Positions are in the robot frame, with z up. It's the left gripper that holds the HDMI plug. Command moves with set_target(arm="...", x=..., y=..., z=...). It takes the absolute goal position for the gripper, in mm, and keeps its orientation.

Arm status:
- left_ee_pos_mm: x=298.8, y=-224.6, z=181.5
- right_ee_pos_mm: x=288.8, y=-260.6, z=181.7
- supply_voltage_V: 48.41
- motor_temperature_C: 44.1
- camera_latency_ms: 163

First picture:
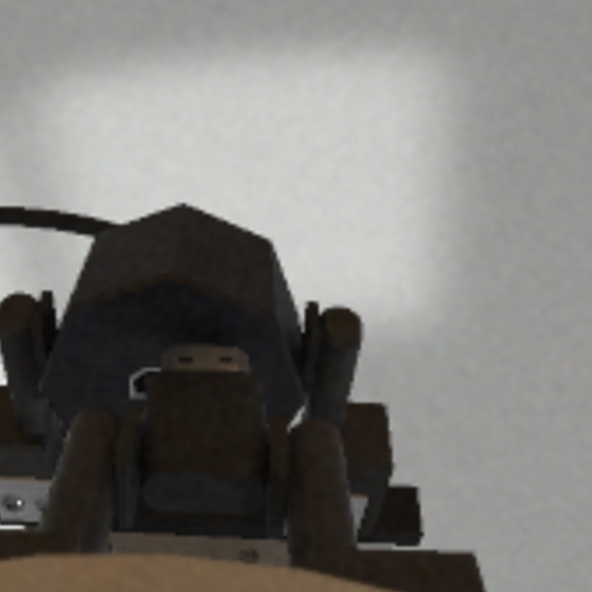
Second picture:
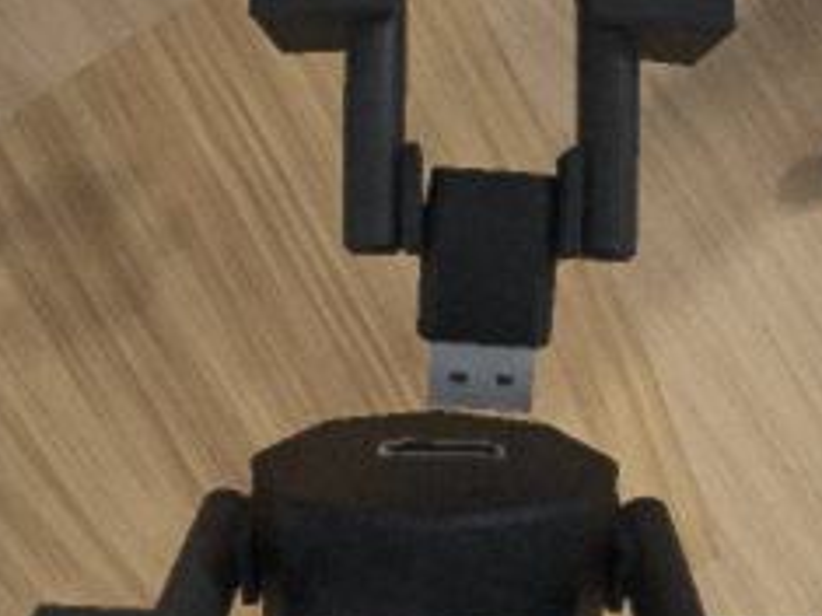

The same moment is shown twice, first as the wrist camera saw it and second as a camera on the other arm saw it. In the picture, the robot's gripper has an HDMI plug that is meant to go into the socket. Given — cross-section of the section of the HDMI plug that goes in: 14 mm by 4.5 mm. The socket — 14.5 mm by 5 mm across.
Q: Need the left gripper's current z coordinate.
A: 181.5

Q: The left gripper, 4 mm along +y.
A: set_target(arm="left", x=298.8, y=-220.6, z=181.5)
